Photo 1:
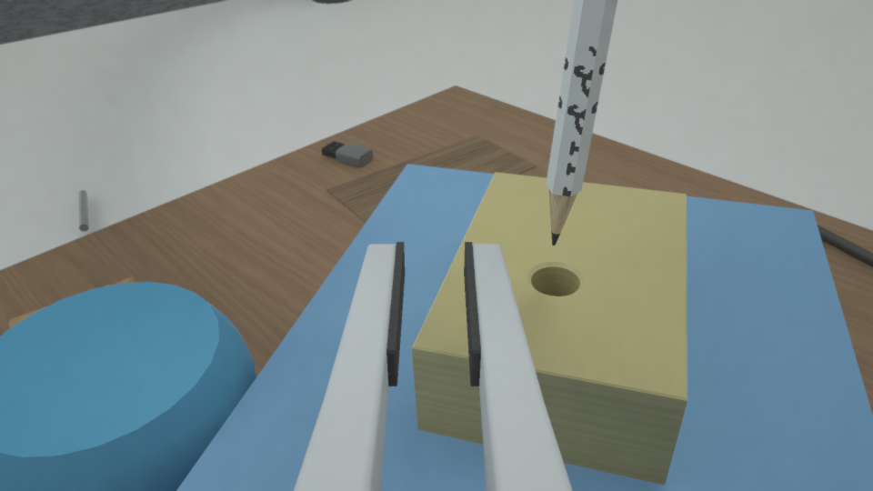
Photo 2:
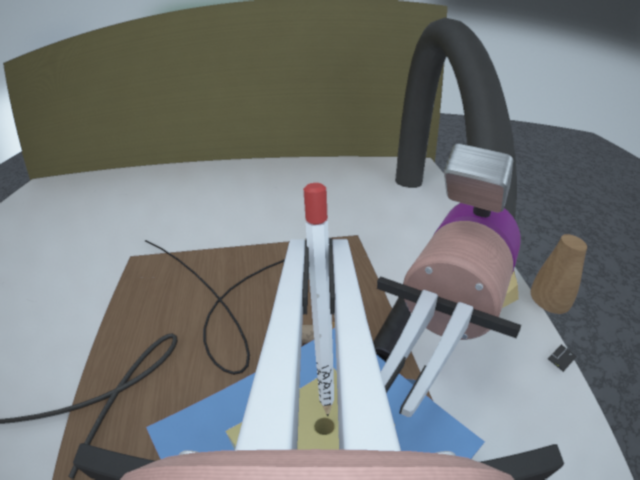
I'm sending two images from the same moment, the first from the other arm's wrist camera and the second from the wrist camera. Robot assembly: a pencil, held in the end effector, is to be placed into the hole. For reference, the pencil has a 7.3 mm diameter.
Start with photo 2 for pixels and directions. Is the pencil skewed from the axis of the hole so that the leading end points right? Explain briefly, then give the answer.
Leading end at [327, 416]
50 mm back along its center line: [324, 353]
If it were straight, that would be at [328, 358]
The difference has a component of 4.5 px left
At about 2.39 px/mm, that's 4.5 / 2.39 = 1.9 mm
Its back end leans asin(1.9 / 50) = 2° that way, so its leading end points right
Answer: Yes

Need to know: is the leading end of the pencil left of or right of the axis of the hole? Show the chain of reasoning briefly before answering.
Leading end at [327, 416], hole at [324, 425]
Gap along the axis ≈ 10.3 mm
Pushed straight in, it lands at [327, 425]
Its miss has a component of 3.2 px right
Scale that way ≈ 1.85 px/mm
Offset = 3.2 / 1.85 = 1.7 mm
Answer: Right

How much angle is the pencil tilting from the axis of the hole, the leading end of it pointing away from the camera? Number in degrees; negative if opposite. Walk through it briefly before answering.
If it were straight, the pencil would be seen about 29° from end-on
It's seen about 33° from end-on
Its back end leans 33 - 29 = 4° away from the camera, so its leading end points toward the camera
Answer: -4
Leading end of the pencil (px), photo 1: [553, 244]
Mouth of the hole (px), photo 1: [555, 278]
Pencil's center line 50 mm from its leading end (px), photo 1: [593, 14]
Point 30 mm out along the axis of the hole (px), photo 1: [565, 162]
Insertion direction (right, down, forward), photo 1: [0.03, 0.82, 0.57]
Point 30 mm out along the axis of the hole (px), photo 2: [324, 397]
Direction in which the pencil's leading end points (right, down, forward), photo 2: [0.05, 0.87, 0.48]
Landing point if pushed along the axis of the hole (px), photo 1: [550, 281]
